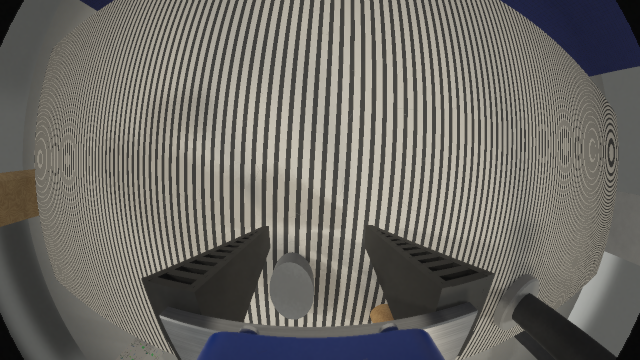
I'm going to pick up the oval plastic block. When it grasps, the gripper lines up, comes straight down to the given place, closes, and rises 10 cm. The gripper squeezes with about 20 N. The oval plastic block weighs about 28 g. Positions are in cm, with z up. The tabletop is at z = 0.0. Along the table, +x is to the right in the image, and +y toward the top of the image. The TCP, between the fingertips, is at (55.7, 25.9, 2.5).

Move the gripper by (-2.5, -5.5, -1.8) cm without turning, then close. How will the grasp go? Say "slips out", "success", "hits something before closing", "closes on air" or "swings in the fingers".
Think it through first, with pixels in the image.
Open fingertips: (251, 285) and (327, 287)
Their height above the table: 0.7 cm
Way in: clear.
The fingers overlap it by 1.1 cm from their tips.
Width at the pads: 3.5 cm
Once gripped, the pads press on it head-on.
Weight: about 28 g
Center of mass: (292, 287), 0.2 cm horizontally from the middle of where it's gripped
The pads can hold that.
Answer: success
